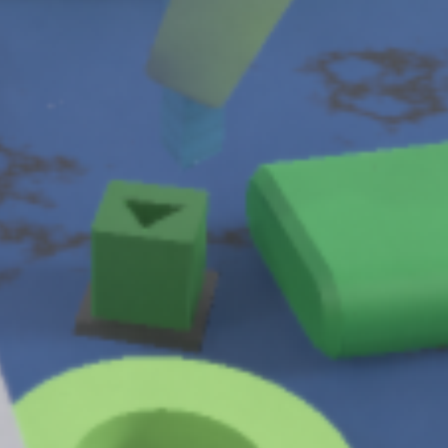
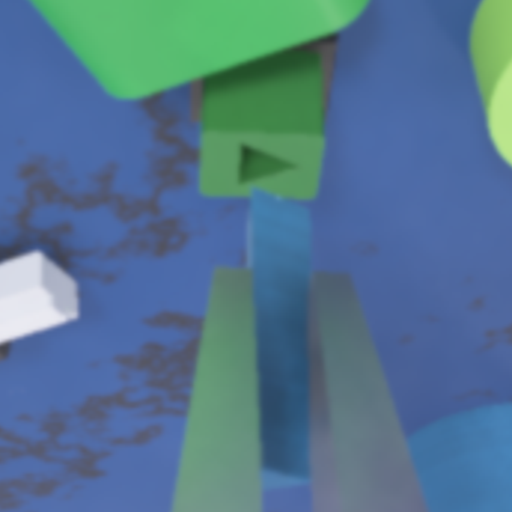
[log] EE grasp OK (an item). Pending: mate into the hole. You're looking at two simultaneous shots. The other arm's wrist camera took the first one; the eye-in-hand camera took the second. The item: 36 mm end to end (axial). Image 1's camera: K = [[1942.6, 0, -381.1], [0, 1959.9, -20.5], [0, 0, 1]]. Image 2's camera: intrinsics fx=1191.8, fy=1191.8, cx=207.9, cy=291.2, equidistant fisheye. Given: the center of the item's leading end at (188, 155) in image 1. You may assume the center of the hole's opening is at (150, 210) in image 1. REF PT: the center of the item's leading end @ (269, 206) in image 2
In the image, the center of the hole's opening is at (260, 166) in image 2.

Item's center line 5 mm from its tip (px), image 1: (189, 123)
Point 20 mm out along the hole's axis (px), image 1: (153, 82)
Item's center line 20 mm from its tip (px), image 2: (269, 352)
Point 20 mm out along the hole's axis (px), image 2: (259, 300)
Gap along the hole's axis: 9.7 mm
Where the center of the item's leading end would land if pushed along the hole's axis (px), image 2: (269, 142)
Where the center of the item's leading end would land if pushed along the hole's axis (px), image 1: (186, 217)

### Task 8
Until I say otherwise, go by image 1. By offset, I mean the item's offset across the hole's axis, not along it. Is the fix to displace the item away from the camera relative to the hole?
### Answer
Yes

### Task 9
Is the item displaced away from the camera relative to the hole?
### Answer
No

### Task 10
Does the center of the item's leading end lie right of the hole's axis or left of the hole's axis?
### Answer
Right

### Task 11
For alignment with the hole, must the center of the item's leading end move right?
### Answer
No
